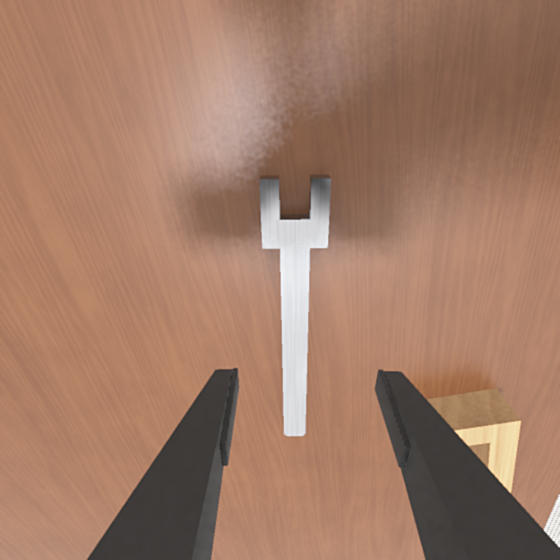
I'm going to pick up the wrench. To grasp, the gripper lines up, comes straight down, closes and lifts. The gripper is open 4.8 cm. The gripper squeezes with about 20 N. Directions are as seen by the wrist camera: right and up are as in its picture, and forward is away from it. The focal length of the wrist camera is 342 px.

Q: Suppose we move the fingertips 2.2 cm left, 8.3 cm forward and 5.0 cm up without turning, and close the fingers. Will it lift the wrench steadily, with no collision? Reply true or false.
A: false

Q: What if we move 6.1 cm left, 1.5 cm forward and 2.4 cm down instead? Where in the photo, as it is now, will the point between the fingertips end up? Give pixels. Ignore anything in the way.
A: [150, 428]

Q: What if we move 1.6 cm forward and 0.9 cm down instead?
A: [304, 388]

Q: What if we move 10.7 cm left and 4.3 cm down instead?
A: [2, 500]

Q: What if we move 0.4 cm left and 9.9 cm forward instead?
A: [288, 333]

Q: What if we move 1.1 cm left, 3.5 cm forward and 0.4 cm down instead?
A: [275, 364]

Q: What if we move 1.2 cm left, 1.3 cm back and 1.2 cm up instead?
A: [273, 351]

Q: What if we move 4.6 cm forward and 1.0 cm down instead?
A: [299, 371]

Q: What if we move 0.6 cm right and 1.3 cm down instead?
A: [325, 415]
